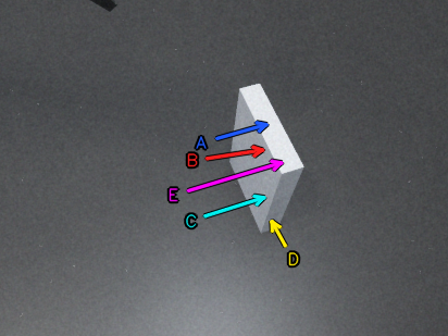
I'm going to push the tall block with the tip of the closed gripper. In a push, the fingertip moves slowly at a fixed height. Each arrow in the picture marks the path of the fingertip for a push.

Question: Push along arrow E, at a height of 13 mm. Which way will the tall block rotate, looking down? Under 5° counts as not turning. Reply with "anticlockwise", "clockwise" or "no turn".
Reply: clockwise
